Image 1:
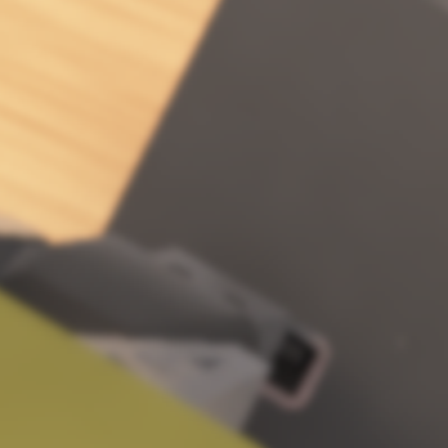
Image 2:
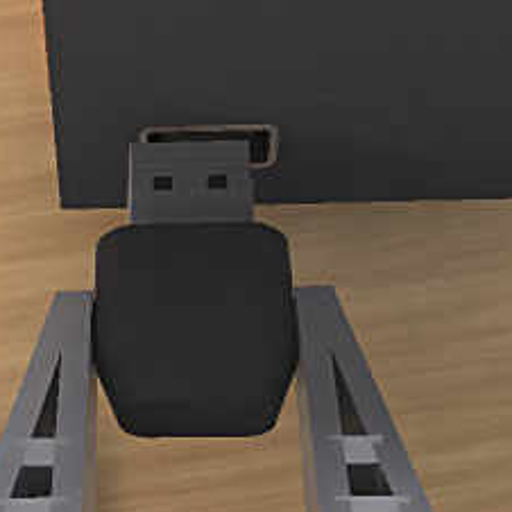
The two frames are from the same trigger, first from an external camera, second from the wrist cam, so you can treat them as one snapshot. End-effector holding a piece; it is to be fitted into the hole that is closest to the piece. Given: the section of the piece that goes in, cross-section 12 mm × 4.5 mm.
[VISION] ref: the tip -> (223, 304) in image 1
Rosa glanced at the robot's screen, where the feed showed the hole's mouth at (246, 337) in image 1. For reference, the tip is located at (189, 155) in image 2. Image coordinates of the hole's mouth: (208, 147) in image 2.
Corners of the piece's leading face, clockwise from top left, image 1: (175, 246), (294, 315), (272, 361), (154, 293)
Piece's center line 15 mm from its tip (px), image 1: (148, 318)
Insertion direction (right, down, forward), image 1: [0.55, -0.07, 0.83]
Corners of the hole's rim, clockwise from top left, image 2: (146, 132), (270, 129), (267, 162), (147, 165)
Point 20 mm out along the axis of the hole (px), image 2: (220, 305)
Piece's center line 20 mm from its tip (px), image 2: (193, 316)
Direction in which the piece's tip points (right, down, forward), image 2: [0.04, -0.74, 0.67]
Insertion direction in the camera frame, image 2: [0.01, -0.75, 0.67]
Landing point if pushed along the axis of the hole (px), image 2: (187, 132)
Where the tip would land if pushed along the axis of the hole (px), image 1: (237, 300)
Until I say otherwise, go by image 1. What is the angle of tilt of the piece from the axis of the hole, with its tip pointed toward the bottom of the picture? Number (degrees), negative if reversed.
1.6
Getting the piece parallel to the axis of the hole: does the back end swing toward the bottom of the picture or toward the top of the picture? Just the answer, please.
Down
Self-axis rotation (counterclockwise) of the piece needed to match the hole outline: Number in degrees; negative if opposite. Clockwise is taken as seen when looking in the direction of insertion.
-2.0
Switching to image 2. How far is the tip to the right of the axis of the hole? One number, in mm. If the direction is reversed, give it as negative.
-2.0
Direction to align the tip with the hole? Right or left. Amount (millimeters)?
2.0 mm right
